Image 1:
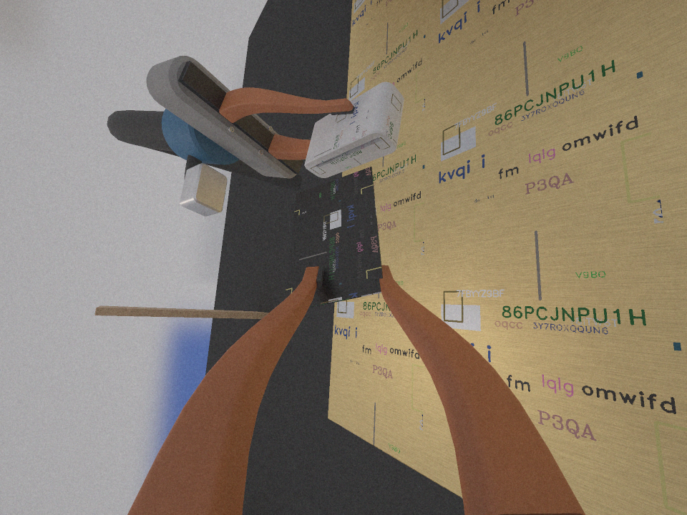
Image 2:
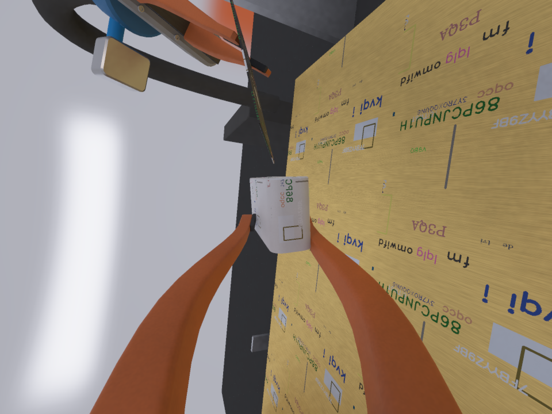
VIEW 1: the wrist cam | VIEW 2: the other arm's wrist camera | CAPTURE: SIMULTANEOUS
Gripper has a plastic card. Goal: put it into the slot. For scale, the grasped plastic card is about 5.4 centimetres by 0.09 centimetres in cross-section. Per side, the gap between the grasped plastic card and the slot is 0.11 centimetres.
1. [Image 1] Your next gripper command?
Swing the plastic card's tail end 8° to the left and 19° away from the viewer, pivoting on its tip. Turn it 18° anticlockwise, as seen from its tail end. Move the plastic card 4.3 mm to the right and 6.7 mm toward the viewer. Then slide it straight in.
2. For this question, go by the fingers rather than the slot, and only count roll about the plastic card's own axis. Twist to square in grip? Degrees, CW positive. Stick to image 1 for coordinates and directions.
+23°
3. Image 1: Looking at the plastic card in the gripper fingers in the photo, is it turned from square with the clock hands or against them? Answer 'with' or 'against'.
against
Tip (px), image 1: [332, 181]
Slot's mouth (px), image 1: [345, 154]
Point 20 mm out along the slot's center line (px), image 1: [339, 181]
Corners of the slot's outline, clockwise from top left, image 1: [315, 165], [378, 137], [381, 140], [318, 167]
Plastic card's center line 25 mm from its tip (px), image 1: [332, 209]
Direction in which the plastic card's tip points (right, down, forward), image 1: [-0.01, -0.83, 0.55]
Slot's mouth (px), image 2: [265, 177]
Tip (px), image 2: [268, 147]
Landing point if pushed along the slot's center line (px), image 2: [269, 177]
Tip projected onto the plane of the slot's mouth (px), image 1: [337, 158]
